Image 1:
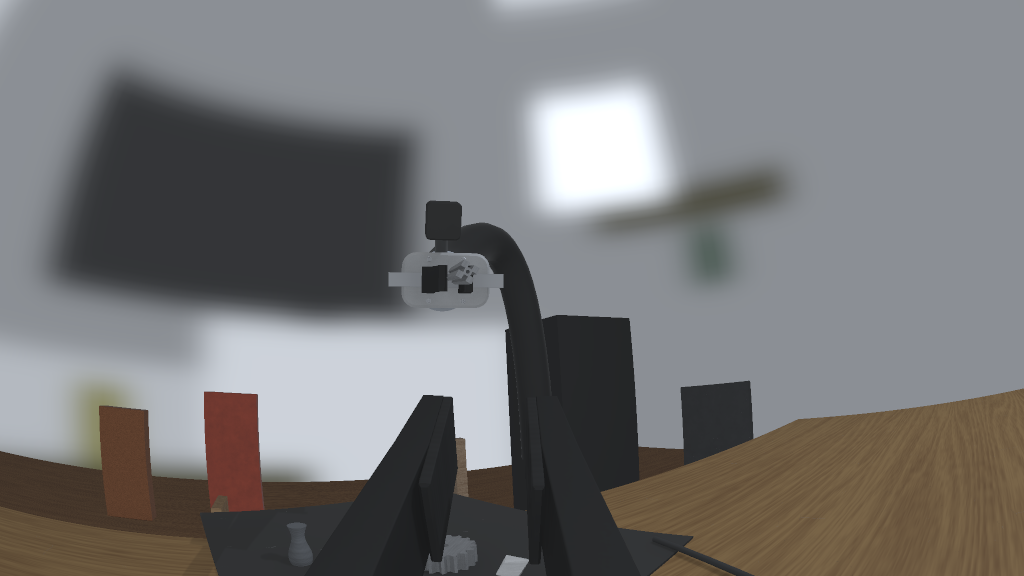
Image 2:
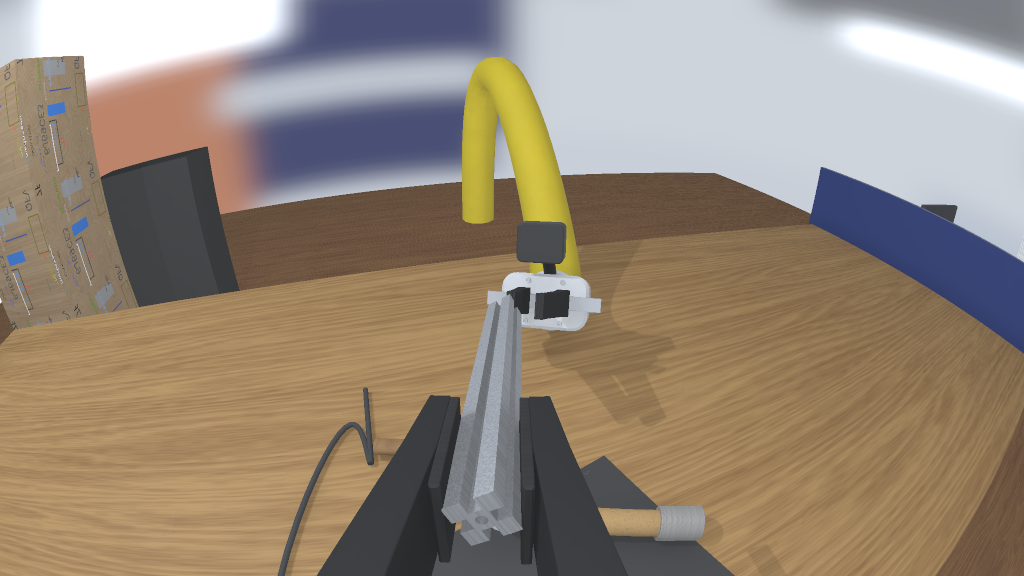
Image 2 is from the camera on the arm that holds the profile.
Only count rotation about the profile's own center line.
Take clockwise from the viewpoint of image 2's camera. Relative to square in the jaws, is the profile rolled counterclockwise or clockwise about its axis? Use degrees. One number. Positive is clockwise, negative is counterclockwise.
-28

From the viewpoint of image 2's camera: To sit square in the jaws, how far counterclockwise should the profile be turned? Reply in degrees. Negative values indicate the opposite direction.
-28

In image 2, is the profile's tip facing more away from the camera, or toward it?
Away
